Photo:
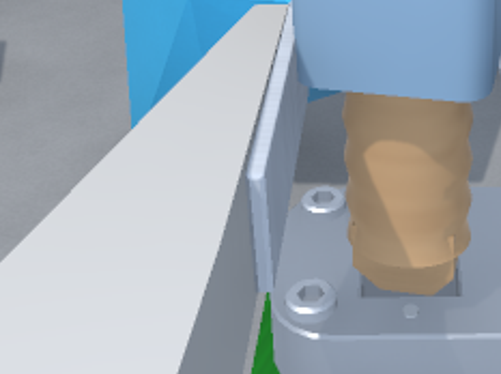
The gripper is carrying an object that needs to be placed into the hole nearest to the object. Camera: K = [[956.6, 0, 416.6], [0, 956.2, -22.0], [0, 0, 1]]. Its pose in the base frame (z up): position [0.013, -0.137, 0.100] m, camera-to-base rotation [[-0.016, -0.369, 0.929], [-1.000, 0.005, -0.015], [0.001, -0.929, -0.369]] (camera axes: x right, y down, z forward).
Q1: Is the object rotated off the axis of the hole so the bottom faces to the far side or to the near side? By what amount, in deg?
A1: Far side, 1 deg
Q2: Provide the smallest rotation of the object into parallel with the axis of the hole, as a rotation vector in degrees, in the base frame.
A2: [0, 1, 0]
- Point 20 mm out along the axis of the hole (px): [409, 140]
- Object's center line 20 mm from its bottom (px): [407, 144]
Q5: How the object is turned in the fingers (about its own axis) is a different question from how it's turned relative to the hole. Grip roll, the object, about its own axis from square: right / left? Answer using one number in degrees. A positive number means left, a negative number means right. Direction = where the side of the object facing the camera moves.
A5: 12
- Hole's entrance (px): [410, 274]
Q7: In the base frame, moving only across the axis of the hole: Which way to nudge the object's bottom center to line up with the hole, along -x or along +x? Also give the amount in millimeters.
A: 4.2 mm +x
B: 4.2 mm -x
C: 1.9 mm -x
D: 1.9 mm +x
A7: A
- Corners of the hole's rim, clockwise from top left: [363, 255], [456, 255], [459, 294], [360, 295]
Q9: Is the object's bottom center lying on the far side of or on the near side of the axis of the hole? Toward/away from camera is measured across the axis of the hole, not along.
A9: Near side
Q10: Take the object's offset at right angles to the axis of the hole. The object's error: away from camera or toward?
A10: Toward the camera.
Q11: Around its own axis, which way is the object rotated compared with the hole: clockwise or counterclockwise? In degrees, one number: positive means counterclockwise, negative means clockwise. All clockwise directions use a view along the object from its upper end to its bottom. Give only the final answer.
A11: -12
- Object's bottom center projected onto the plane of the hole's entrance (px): [409, 296]
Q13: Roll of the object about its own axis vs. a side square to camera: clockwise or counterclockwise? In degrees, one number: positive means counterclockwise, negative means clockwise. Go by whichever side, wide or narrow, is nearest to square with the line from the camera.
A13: -12
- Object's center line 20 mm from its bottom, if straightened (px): [408, 142]
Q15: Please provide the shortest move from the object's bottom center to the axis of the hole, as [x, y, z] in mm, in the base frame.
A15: [4.2, -0.2, 0.0]
